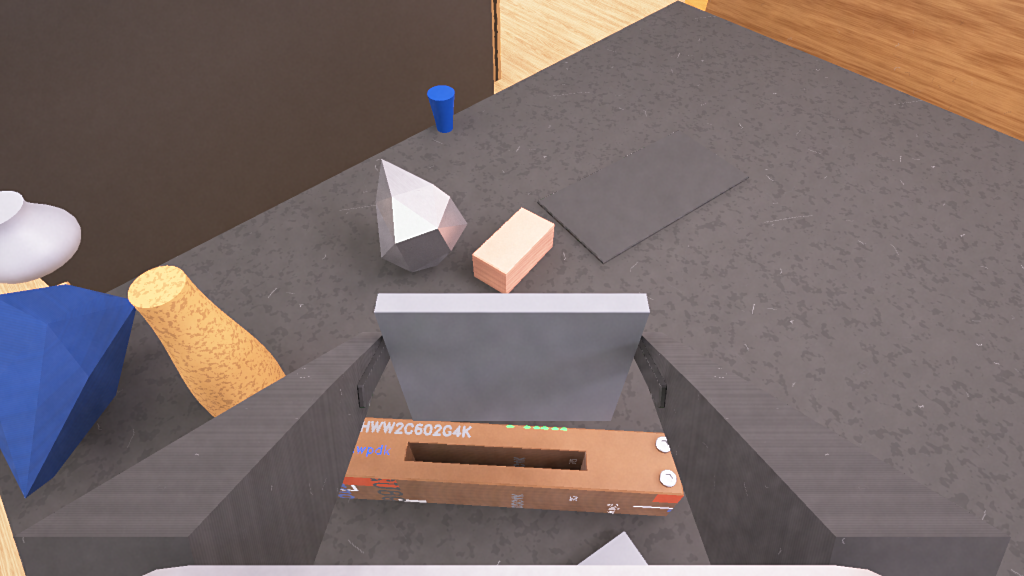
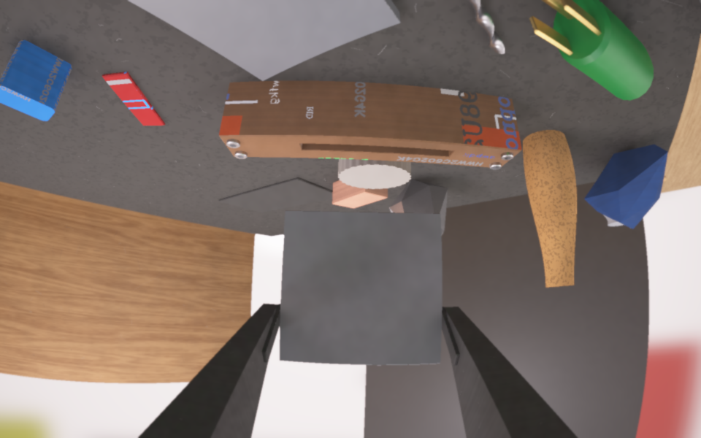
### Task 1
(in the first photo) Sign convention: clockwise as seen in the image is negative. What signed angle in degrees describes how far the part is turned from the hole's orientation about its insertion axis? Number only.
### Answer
3

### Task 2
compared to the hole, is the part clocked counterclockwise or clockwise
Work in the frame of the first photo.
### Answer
counterclockwise

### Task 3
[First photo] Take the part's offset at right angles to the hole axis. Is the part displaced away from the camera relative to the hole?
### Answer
Yes

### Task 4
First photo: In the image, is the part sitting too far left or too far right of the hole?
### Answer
Right

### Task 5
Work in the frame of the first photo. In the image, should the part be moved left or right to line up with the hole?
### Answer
Left

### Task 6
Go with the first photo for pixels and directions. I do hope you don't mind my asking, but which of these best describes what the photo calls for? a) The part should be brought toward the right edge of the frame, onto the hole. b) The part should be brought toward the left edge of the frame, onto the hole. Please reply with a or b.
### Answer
b
